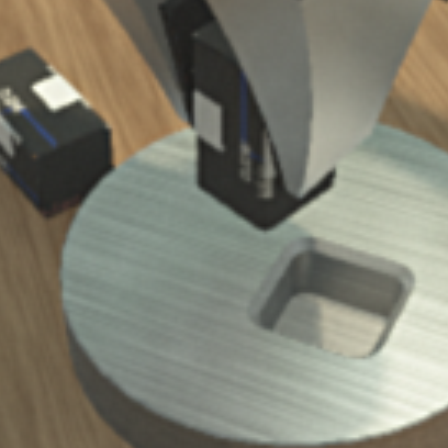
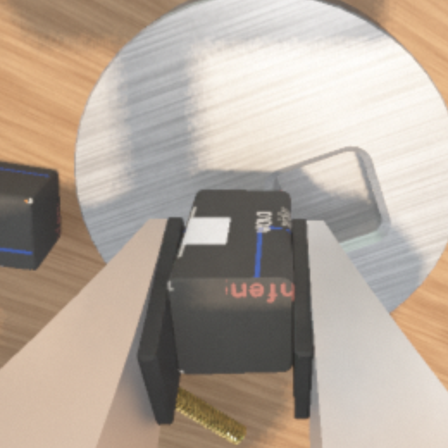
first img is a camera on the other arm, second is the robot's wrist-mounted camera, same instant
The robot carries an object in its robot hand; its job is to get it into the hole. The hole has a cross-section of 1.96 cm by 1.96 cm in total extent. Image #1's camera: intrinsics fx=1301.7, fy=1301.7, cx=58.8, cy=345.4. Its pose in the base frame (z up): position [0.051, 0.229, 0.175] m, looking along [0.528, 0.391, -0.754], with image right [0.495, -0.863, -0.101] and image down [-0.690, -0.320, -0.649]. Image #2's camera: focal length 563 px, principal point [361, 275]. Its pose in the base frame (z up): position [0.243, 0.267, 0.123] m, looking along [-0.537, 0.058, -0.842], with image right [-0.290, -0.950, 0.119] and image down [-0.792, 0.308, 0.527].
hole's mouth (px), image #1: [331, 295]
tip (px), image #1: [265, 185]
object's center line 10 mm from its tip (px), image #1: [266, 138]
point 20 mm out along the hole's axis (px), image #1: [339, 206]
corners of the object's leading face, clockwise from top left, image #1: [192, 185], [265, 137], [338, 184], [265, 236]
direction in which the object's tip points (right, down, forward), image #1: [0.10, 0.65, 0.75]
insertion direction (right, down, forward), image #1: [0.10, 0.65, 0.75]
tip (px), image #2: [245, 231]
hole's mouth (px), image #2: [329, 207]
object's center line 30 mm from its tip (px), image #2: [233, 329]
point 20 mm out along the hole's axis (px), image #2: [337, 254]
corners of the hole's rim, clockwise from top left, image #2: [268, 181], [360, 150], [386, 232], [301, 259]
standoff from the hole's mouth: 13.0 mm
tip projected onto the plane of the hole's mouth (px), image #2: [248, 202]
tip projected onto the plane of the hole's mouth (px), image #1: [263, 241]
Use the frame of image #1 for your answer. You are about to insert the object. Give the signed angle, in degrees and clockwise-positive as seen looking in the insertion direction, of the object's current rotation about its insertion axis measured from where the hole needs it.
+21°
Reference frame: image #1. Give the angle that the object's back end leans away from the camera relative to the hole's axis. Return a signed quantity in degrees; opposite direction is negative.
0
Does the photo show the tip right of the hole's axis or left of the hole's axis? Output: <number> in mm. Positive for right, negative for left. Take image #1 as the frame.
-11.7
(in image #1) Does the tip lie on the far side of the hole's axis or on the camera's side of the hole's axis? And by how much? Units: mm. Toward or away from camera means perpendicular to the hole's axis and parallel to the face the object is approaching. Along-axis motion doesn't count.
far side, 11.9 mm
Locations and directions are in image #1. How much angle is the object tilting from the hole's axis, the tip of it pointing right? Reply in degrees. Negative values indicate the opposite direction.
0
